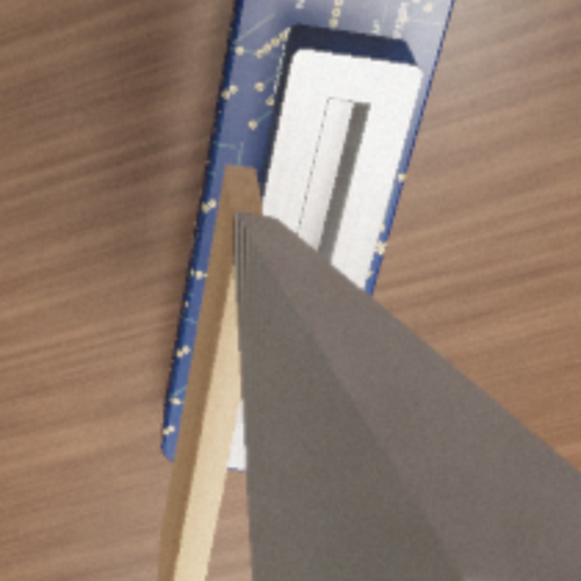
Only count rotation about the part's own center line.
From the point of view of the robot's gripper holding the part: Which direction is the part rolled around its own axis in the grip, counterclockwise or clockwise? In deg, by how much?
0°
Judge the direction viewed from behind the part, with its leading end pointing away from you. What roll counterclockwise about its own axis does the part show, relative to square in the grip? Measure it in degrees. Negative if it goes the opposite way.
0
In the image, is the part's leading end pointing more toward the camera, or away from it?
Away
